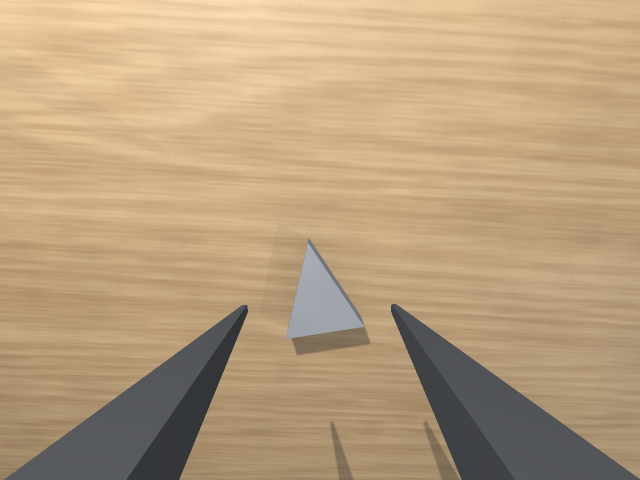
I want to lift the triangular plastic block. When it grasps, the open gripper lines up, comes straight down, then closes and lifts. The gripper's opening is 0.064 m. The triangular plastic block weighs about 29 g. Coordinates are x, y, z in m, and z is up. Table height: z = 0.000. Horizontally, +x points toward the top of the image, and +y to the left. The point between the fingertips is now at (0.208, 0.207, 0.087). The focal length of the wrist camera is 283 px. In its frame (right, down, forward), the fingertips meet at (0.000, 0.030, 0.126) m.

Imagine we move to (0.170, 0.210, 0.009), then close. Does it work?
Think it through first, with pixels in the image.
Open fingertips: (272, 304) and (358, 304)
Their height above the table: 0.009 m
Way in: clear.
The fingers overlap it by 0.006 m from their tips.
Width at the pads: 0.043 m
Once gripped, the pads press on it about 25° from head-on.
Weight: about 29 g
Center of mass: (319, 299), 0.003 m horizontally from the middle of where it's gripped
The pads can hold that.
Answer: Yes
